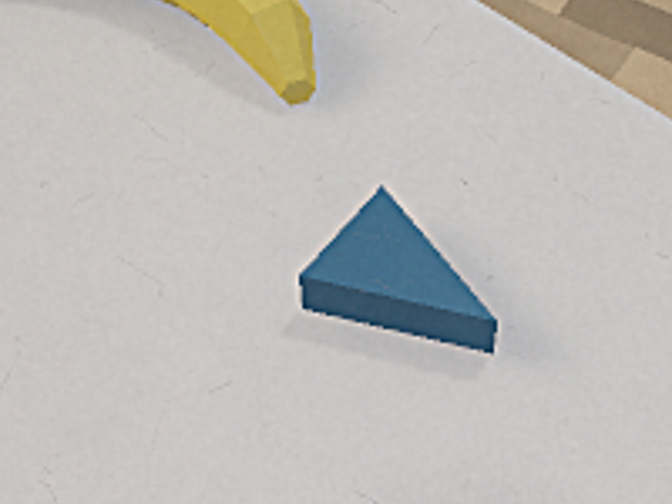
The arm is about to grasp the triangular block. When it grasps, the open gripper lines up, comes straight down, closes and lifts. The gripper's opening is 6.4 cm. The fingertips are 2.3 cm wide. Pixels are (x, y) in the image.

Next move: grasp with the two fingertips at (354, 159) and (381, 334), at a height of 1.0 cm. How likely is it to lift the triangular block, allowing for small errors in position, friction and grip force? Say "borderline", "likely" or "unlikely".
likely
